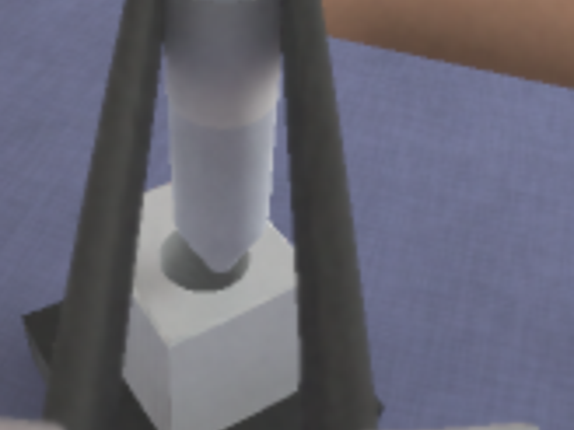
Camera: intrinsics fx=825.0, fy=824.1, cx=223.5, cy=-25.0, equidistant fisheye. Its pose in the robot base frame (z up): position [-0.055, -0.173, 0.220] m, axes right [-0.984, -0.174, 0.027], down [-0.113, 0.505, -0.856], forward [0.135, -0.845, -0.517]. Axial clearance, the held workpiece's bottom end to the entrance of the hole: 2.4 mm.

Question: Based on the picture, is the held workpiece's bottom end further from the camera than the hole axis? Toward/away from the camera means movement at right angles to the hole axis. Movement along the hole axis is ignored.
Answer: no
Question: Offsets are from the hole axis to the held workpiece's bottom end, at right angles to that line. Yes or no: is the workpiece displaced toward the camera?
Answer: Yes
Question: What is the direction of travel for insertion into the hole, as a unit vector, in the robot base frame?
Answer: [0.00, 0.00, -1.00]
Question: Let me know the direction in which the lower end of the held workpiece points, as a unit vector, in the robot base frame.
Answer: [-0.01, -0.06, -1.00]
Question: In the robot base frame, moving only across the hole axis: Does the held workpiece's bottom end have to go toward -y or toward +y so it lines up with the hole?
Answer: -y
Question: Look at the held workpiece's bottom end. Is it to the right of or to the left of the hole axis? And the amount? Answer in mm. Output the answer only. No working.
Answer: right, 4 mm
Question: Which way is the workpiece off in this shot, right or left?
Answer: It's off to the right.
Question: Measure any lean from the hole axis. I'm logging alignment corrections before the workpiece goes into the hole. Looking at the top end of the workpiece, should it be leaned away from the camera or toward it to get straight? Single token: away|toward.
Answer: away
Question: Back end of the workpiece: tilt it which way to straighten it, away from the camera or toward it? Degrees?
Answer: Away from the camera, 3°
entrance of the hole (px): (204, 256)
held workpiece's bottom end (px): (220, 264)
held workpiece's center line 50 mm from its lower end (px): (222, 95)
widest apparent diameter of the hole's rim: 91 px
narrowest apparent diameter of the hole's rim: 69 px
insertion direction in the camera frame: [-0.03, 0.86, 0.52]
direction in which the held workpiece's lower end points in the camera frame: [-0.01, 0.83, 0.56]
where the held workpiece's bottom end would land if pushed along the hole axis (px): (220, 270)
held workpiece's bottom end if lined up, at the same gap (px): (204, 249)
